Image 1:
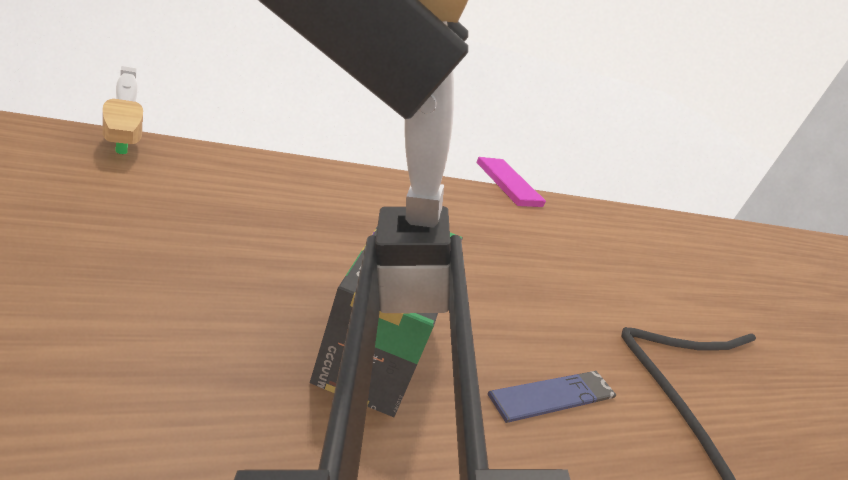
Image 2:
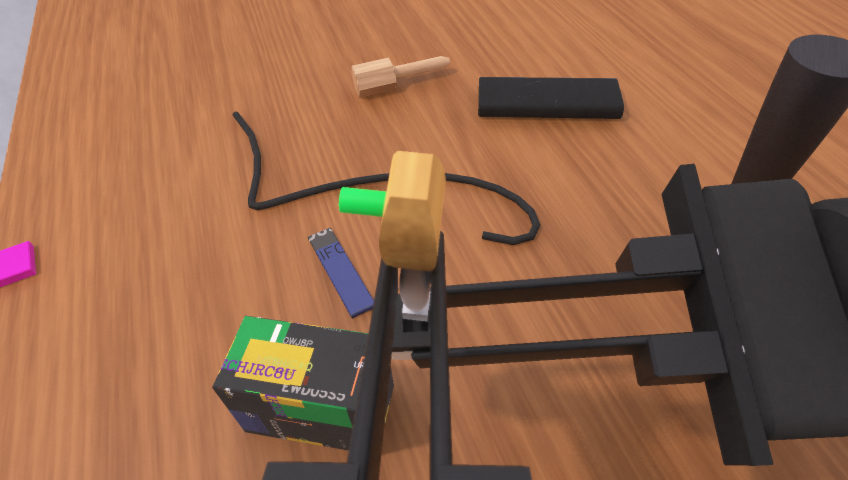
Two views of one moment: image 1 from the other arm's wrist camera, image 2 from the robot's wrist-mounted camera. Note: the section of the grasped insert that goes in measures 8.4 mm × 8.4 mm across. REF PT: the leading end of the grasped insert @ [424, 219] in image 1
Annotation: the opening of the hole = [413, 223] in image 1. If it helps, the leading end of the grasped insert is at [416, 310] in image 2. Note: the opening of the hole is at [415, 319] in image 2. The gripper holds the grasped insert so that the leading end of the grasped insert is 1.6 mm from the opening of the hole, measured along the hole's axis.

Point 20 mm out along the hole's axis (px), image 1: [411, 155]
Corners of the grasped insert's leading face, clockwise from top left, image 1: [414, 212], [437, 215], [433, 227], [410, 224]
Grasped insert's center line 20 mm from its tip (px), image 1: [427, 150]
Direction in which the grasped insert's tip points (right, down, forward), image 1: [-0.04, 0.83, 0.56]
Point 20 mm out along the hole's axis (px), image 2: [414, 304]
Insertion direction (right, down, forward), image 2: [0.00, 0.37, 0.93]
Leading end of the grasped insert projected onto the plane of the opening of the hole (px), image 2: [416, 311]
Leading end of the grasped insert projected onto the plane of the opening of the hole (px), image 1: [424, 224]
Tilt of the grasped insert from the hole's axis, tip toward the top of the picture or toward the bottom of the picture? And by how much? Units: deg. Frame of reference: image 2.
Down, 3°
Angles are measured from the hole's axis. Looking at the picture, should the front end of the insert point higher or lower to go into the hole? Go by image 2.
higher
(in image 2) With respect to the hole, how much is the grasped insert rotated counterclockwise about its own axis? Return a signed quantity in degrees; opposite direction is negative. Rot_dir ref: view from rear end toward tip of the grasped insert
-9
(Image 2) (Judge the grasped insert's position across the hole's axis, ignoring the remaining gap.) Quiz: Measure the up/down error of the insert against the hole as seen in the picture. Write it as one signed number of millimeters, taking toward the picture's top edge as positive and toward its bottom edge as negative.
+2.9 mm
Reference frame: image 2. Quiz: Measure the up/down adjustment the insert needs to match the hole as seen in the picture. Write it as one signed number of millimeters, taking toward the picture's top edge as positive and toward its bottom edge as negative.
-2.9 mm
